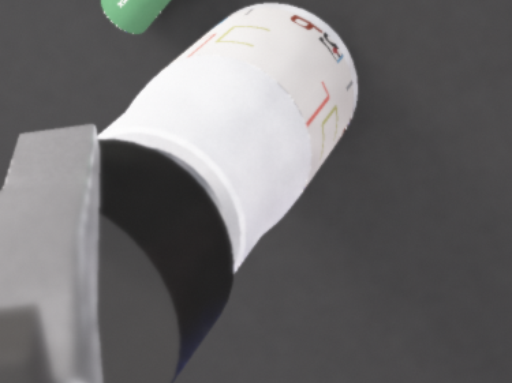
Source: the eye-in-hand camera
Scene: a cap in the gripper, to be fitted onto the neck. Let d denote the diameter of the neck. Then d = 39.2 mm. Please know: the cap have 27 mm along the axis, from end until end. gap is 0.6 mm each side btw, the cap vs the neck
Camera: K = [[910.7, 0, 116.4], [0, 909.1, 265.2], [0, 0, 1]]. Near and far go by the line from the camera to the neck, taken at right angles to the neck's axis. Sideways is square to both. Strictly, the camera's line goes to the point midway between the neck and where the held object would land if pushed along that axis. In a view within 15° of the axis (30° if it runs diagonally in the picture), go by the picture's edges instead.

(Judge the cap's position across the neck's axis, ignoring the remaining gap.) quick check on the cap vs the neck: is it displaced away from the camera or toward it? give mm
toward the camera, 1.2 mm
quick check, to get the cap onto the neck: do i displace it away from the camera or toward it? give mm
away from the camera, 1.2 mm
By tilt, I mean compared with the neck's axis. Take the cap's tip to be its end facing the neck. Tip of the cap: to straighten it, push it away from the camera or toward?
Toward
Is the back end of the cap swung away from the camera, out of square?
No
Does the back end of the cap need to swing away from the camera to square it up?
Yes
